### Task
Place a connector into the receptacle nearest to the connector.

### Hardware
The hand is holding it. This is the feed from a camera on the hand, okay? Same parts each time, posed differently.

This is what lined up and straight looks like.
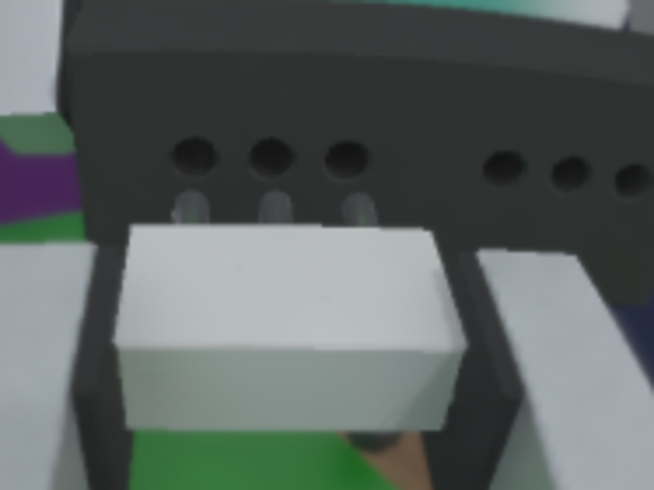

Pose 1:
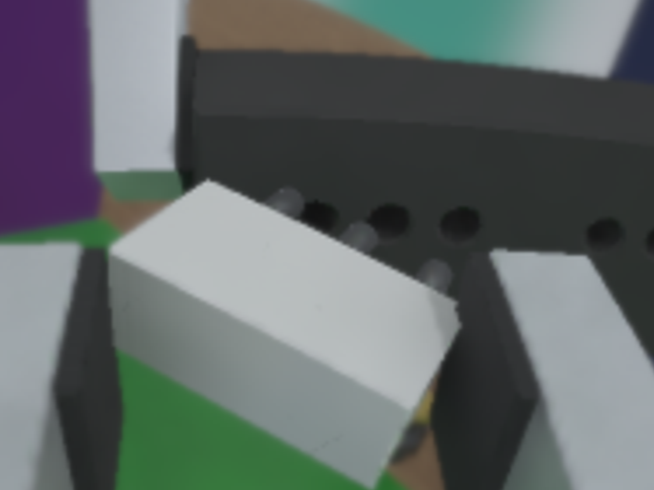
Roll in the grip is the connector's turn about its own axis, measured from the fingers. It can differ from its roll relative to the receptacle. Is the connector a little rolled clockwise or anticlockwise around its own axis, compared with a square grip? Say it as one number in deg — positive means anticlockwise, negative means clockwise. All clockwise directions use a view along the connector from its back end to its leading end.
-13
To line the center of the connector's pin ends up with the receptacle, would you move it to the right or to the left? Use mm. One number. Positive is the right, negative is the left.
2.9
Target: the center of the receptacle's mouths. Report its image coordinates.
(389, 224)
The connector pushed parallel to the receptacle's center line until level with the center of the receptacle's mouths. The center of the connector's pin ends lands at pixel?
(353, 196)

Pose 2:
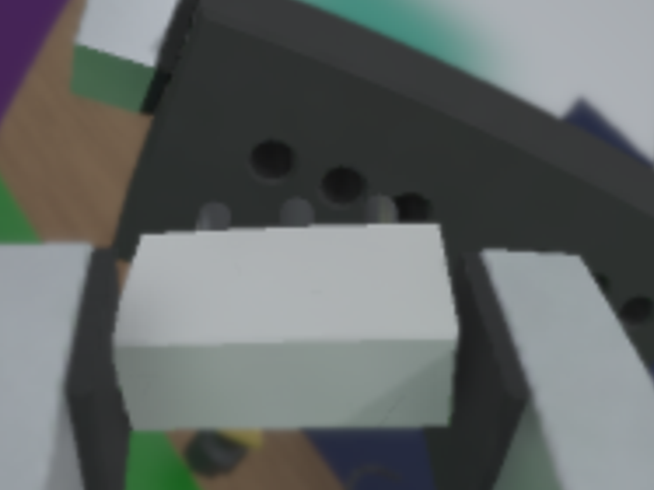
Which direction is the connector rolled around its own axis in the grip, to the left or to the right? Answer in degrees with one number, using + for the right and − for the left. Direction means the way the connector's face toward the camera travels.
-8
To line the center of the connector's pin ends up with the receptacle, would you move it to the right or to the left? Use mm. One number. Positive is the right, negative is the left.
4.8
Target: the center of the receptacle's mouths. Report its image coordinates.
(342, 188)
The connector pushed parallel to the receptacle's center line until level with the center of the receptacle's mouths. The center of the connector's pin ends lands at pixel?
(294, 172)

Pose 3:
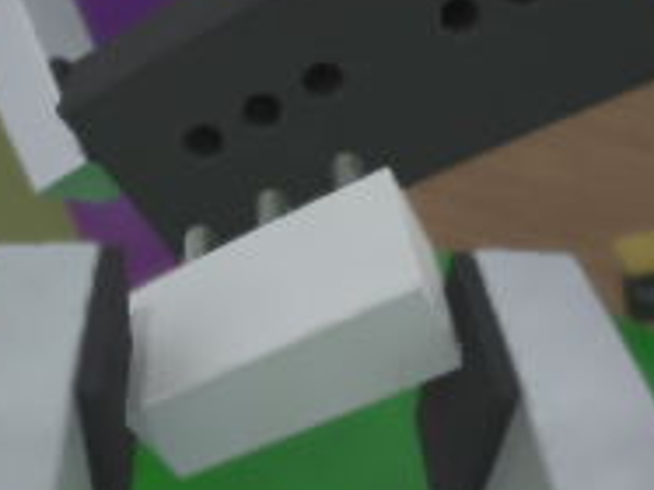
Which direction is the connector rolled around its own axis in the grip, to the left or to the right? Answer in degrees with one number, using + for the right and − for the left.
-32
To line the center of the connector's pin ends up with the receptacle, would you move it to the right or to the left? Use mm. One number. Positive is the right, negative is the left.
-0.1
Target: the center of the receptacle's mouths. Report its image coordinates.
(263, 113)
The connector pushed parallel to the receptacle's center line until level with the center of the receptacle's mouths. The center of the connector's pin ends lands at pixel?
(263, 109)

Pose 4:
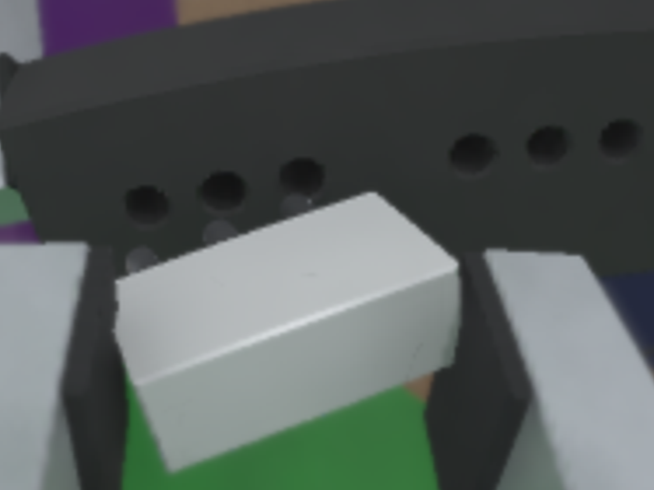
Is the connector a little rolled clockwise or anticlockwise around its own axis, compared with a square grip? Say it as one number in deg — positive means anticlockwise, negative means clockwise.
14
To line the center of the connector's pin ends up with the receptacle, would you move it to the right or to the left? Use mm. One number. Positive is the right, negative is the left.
0.5
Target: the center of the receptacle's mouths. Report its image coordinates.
(223, 194)
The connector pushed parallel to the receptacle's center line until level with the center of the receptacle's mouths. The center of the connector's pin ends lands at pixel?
(219, 208)

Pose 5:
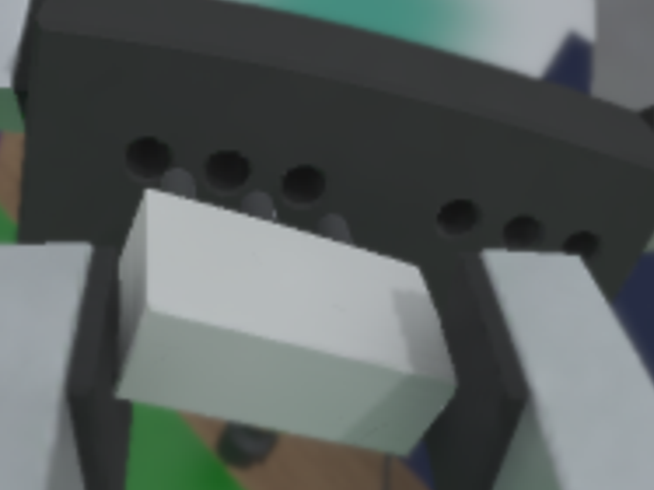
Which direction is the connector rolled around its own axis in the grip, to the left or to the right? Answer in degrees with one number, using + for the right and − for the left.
21
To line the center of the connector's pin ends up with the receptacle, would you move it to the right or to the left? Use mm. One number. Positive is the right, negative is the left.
-2.7
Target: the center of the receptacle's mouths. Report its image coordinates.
(226, 173)
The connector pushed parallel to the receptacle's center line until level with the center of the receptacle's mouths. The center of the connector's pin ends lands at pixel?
(253, 178)

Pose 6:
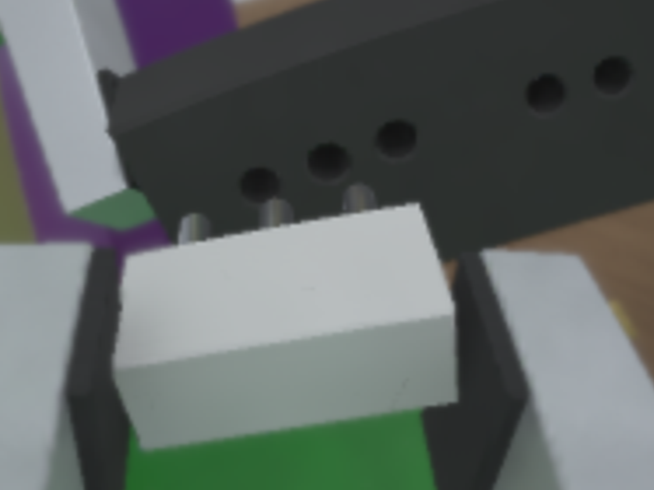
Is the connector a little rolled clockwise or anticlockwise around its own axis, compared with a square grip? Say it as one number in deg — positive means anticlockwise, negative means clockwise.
14
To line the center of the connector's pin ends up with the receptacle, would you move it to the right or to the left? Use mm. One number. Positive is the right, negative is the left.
6.0
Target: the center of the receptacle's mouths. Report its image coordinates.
(328, 164)
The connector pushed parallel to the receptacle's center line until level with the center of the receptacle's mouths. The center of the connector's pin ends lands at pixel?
(271, 154)

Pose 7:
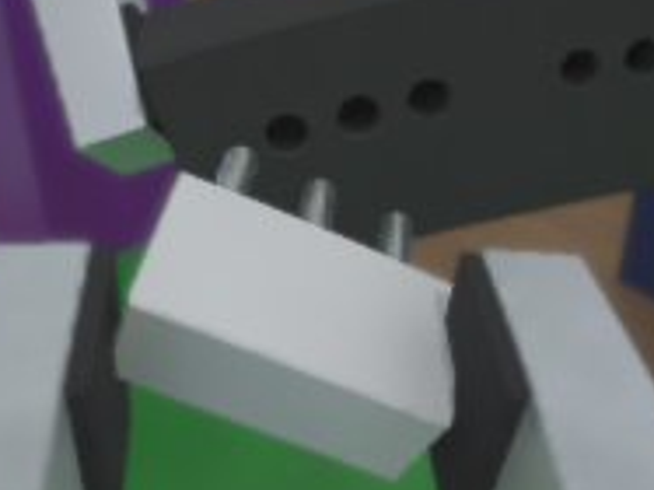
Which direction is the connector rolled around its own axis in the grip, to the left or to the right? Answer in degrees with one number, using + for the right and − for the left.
18
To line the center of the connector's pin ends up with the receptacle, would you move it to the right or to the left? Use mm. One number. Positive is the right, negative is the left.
5.8
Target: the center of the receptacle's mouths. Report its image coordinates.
(358, 117)
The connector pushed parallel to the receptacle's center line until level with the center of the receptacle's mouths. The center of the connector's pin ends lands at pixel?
(304, 125)
